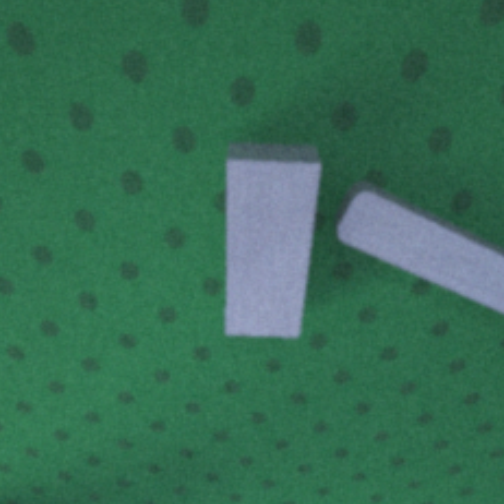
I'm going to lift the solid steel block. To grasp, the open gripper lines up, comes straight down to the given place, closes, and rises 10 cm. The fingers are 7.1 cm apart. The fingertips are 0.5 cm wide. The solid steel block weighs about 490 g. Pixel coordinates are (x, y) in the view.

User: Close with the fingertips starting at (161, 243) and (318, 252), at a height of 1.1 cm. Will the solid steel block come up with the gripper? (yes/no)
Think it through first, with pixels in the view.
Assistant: Way in: clear.
The fingers overlap it by 1.1 cm from their tips.
Width at the pads: 3.5 cm
Once gripped, the pads press on it head-on.
Weight: about 490 g
Center of mass: (267, 248), 0.1 cm horizontally from the middle of where it's gripped
The pads can hold that.
Answer: yes
